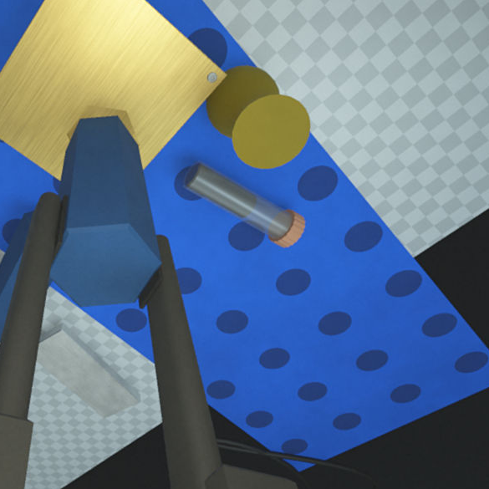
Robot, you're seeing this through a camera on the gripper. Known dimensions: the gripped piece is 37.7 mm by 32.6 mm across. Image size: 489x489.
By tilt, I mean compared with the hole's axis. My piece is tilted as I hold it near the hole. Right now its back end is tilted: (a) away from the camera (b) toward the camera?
a
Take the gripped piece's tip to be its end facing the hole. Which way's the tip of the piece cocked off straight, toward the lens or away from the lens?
Toward
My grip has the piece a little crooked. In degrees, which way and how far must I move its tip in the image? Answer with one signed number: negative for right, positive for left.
-5°
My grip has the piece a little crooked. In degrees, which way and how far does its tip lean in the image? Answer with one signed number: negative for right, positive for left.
5°
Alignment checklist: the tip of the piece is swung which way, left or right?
left
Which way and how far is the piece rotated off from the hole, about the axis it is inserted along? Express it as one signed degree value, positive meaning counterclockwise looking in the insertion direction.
+12°
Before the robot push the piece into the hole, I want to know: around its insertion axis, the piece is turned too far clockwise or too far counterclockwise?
Too far counterclockwise
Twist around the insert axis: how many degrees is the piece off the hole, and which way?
12°, counterclockwise
